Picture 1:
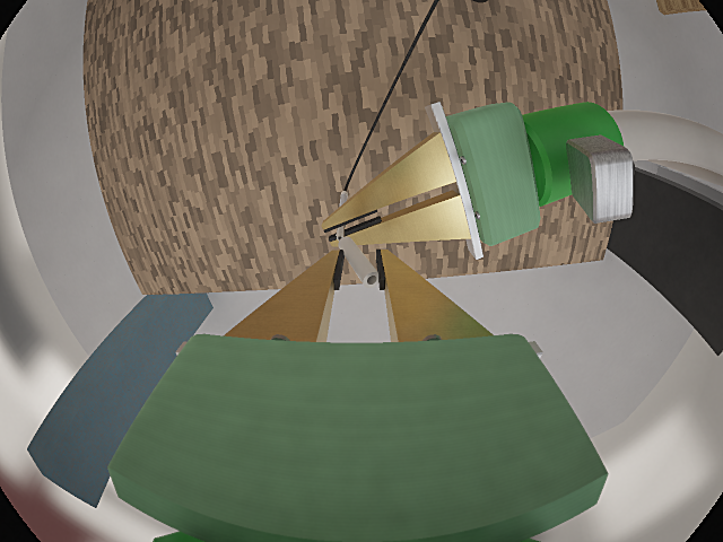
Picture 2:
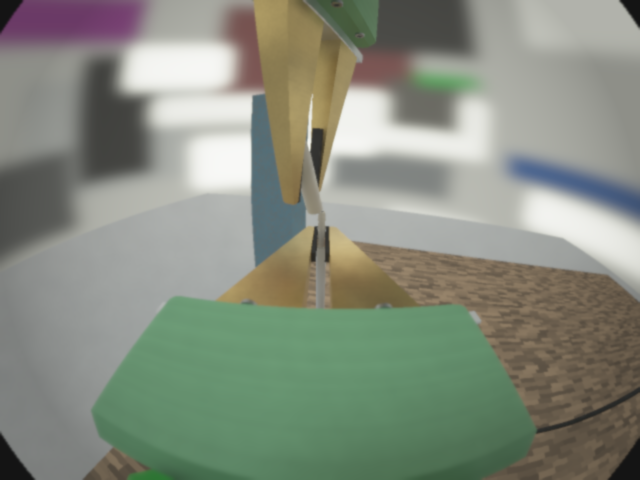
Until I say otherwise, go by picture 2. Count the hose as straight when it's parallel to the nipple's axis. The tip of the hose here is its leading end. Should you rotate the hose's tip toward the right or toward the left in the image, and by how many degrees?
Toward the left, 12°

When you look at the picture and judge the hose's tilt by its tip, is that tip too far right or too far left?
The tip is too far right.

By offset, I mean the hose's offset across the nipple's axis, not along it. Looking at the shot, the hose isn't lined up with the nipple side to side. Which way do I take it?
Right

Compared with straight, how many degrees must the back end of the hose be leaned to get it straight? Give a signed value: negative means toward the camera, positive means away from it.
+16°

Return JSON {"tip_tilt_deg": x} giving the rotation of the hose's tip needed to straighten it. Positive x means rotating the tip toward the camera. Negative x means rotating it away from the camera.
{"tip_tilt_deg": 16}

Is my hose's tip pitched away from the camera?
Yes.

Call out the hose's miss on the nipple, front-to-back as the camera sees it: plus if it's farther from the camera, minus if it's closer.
-2 mm
